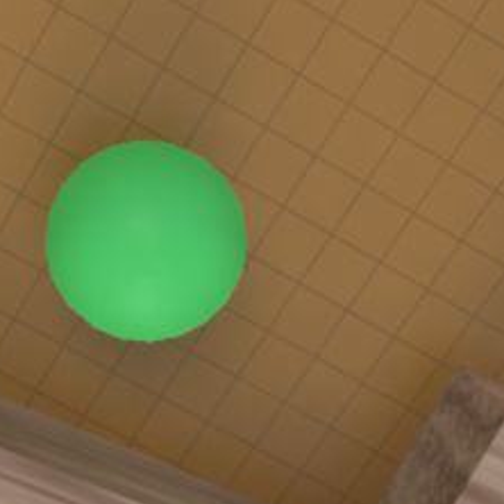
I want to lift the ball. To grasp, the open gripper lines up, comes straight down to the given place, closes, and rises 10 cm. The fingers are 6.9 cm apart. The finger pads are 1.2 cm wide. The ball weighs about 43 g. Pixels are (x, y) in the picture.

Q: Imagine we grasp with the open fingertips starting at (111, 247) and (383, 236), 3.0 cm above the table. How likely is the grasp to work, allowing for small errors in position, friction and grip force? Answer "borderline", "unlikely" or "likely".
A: unlikely
